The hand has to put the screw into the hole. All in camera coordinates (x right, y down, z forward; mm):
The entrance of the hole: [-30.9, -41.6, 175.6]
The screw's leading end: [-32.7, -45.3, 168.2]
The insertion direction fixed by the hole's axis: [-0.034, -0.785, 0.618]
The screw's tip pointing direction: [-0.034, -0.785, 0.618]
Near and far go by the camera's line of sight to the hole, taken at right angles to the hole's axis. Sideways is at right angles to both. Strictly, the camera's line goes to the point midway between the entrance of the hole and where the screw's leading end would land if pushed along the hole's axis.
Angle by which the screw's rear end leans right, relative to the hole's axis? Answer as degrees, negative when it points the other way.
0
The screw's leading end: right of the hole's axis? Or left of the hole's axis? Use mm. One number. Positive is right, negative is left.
-3.8
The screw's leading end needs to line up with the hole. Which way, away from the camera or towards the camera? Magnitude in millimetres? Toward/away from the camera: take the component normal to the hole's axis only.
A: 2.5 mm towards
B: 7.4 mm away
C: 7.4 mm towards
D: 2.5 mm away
B
